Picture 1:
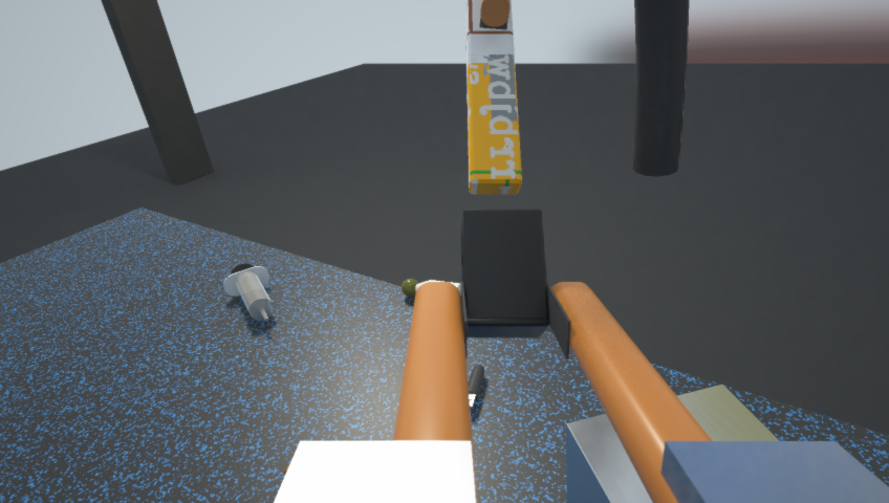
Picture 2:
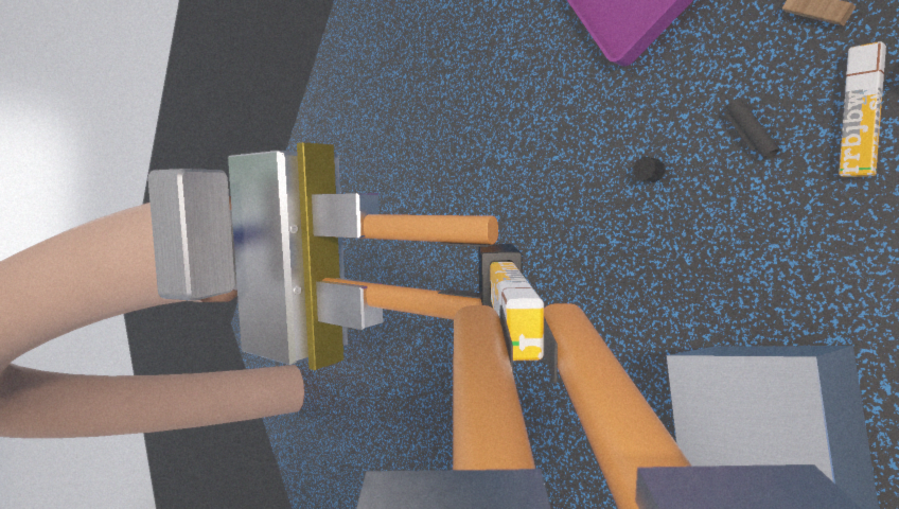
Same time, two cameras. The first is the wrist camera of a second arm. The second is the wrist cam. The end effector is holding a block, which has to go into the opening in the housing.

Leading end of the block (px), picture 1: (495, 189)
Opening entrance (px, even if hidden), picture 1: (499, 220)
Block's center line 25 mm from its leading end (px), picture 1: (492, 118)
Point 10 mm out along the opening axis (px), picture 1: (498, 190)
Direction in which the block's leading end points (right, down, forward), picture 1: [0.00, 0.93, -0.36]
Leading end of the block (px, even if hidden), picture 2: (502, 282)
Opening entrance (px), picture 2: (501, 280)
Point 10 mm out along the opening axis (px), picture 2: (504, 284)
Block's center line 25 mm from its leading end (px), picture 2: (508, 294)
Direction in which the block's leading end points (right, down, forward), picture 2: [0.02, -0.12, 0.99]
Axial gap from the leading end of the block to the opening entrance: 10 mm
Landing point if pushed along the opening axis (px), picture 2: (500, 277)
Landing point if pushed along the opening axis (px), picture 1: (496, 219)

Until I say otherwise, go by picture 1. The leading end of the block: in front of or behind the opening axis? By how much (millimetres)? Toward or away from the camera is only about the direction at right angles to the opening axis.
In front, 1 mm

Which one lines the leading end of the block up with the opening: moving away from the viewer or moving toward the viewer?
Away

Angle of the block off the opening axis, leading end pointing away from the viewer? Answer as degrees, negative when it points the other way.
0

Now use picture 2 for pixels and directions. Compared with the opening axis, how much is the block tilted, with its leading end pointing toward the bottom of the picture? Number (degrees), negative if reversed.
0

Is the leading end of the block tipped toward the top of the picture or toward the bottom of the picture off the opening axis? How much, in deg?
0°
